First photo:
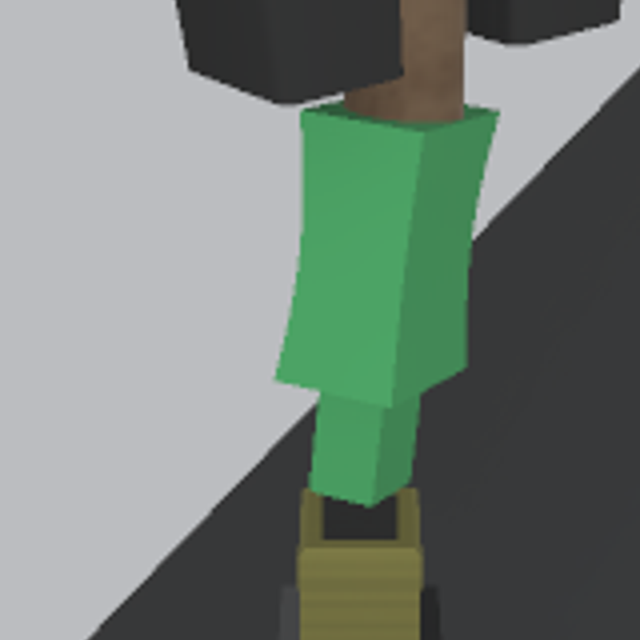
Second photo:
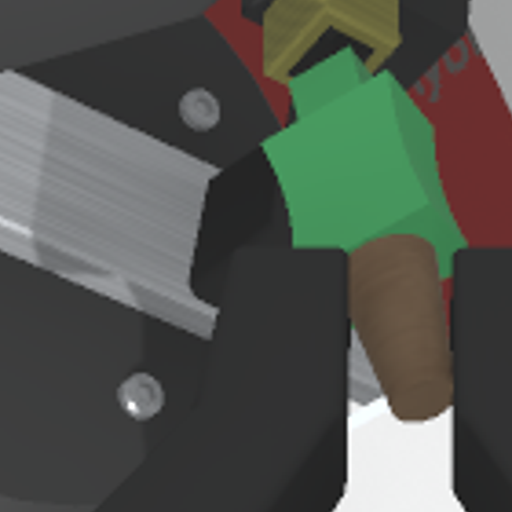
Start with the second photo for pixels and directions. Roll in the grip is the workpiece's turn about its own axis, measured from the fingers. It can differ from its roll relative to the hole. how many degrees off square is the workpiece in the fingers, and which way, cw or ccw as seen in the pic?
29.6° ccw
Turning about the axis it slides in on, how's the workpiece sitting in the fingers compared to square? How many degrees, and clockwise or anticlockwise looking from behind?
29.6 degrees anticlockwise
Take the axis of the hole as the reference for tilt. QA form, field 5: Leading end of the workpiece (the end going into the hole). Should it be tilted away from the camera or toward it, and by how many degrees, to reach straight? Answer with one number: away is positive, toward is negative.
-2.9°
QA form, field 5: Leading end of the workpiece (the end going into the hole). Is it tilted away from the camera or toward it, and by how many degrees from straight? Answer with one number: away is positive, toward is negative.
2.9°
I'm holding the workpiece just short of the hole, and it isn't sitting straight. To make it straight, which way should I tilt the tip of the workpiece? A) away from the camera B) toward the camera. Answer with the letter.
B
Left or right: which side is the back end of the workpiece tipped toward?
Right
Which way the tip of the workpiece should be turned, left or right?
It should be turned to the right.
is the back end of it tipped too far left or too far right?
right
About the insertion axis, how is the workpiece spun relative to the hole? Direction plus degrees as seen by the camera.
CW 24.8°
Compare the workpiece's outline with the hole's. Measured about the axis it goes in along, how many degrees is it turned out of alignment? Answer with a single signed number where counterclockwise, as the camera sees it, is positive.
-24.8 degrees
